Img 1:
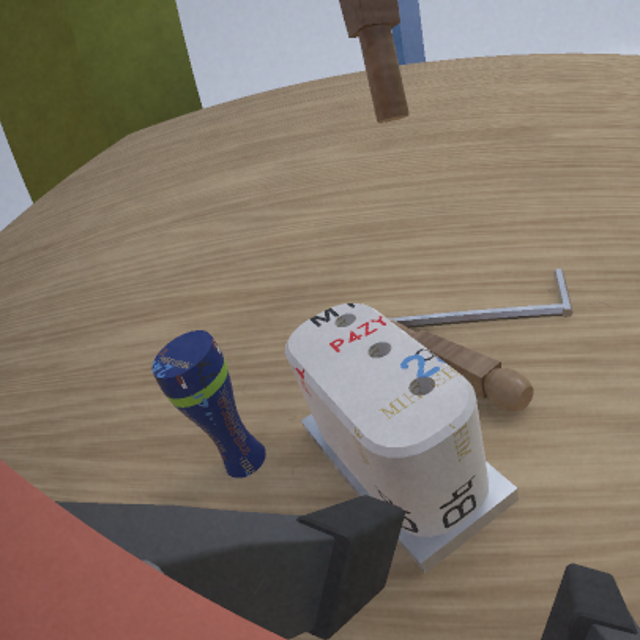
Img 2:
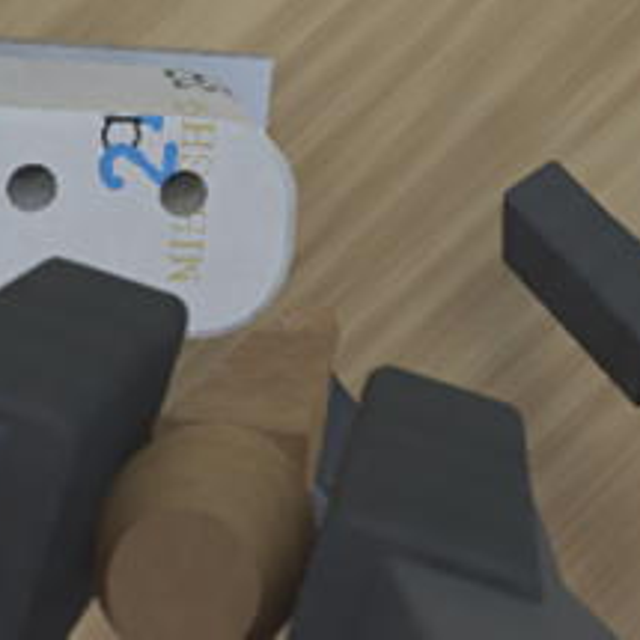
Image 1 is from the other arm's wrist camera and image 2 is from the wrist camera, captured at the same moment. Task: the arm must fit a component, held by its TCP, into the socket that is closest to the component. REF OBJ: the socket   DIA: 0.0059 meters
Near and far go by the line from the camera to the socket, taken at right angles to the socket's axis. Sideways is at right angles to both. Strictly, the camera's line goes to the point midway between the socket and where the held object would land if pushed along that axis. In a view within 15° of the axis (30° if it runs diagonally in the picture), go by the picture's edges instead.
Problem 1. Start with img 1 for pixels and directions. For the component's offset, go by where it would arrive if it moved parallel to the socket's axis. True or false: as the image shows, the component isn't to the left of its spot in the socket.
True

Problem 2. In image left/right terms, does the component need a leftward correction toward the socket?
Yes

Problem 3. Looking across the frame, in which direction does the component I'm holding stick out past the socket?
To the right.

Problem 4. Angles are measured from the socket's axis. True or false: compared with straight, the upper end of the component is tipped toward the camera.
False

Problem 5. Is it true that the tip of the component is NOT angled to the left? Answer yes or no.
yes

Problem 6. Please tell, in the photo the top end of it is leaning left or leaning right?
left
